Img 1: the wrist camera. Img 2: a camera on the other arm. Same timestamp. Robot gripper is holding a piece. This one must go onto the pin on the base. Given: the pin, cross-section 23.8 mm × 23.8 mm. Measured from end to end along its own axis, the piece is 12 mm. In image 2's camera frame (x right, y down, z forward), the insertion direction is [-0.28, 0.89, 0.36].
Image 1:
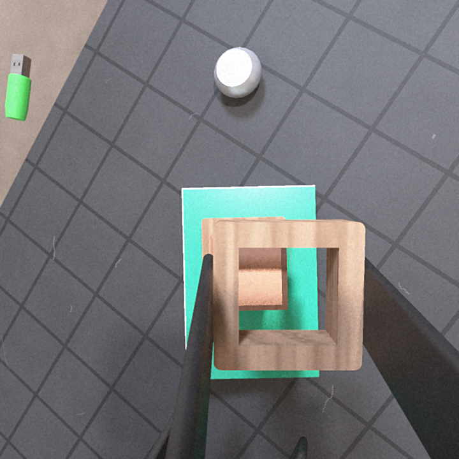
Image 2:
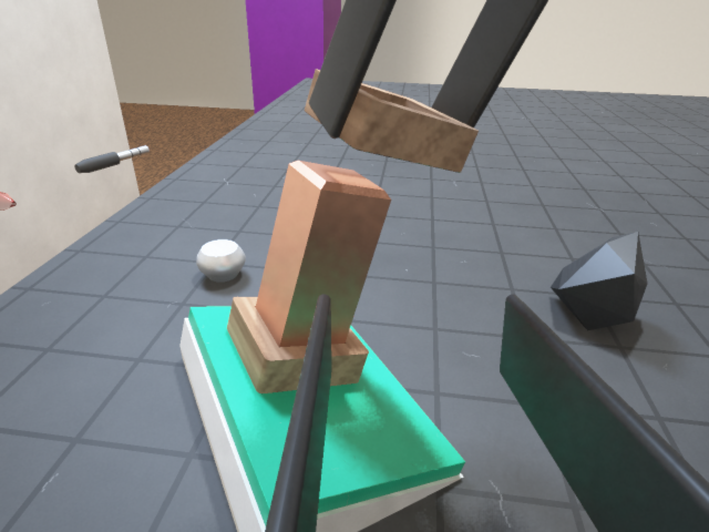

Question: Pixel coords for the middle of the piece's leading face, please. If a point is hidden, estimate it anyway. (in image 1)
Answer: (281,286)

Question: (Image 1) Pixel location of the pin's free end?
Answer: (249,273)

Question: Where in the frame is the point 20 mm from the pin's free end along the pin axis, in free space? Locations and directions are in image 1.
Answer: (252,282)

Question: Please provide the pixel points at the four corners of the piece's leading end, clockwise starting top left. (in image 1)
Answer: (214,219), (350,219), (347,351), (215,351)

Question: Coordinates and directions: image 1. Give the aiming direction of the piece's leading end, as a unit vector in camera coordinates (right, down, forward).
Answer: [0.00, -0.07, 1.00]

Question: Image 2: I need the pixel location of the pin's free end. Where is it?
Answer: (341,175)

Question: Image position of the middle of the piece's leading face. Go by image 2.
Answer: (380,141)

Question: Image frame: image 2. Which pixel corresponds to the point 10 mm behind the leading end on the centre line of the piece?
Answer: (392,107)

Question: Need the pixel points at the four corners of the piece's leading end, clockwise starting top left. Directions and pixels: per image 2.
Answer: (302,110), (399,134), (463,174), (354,149)

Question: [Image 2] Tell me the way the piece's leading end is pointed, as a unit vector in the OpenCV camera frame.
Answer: [-0.31, 0.86, 0.41]

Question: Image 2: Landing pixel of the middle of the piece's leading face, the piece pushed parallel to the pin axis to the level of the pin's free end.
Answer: (368,181)

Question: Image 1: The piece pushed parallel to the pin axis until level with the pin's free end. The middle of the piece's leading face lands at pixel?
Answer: (277,280)

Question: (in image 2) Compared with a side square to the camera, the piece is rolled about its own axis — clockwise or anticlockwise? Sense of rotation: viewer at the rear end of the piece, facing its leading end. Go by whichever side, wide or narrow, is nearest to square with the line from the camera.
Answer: anticlockwise

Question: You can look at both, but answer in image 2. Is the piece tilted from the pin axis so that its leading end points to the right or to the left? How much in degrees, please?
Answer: left, 2°

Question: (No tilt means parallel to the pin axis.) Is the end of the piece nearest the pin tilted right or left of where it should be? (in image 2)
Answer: left

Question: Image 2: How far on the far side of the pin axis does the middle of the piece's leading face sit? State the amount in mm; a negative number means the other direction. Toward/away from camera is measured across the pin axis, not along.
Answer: +3

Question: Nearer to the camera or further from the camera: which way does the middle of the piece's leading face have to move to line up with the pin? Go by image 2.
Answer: nearer

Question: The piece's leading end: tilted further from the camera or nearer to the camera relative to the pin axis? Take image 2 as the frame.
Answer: further

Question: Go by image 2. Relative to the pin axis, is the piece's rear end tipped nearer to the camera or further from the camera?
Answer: nearer

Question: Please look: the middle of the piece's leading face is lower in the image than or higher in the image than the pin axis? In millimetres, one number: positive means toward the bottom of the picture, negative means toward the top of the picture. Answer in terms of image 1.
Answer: +2
